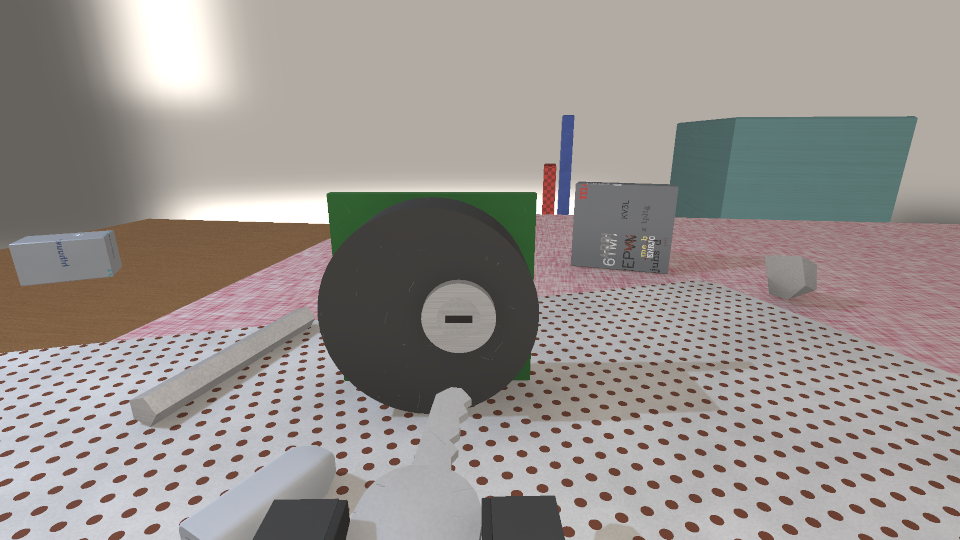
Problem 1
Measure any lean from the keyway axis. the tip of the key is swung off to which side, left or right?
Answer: right
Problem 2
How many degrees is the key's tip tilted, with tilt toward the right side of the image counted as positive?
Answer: 9°
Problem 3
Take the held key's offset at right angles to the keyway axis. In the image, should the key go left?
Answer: Yes
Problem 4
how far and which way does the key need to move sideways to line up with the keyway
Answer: 0.8 mm left
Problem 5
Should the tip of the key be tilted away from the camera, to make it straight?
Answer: Yes
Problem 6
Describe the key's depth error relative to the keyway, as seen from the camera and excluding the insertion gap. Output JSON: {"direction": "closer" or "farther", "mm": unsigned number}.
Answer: {"direction": "farther", "mm": 1.4}
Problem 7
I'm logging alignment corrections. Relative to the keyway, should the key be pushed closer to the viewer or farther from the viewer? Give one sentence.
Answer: It should be pushed closer to the viewer.
